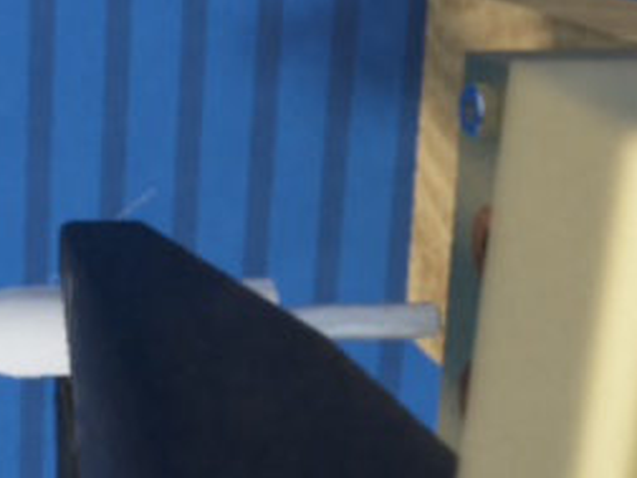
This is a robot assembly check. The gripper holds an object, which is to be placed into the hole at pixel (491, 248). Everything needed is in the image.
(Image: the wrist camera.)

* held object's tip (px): (438, 319)
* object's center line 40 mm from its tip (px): (74, 329)
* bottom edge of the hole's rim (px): (493, 269)
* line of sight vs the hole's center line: 64°
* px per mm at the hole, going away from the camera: 4.4
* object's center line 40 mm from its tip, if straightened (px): (78, 329)
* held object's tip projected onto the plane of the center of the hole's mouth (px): (473, 318)
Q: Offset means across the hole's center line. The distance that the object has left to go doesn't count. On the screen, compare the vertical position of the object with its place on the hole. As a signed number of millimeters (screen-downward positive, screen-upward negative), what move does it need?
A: -7.5 mm
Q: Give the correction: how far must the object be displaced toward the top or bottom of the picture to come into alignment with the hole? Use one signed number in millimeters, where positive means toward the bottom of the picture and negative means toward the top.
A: -7.5 mm
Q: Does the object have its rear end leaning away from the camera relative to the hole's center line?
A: yes
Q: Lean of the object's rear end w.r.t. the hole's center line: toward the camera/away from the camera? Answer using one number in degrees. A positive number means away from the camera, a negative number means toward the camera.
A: 8
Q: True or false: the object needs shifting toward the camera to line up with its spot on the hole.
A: True
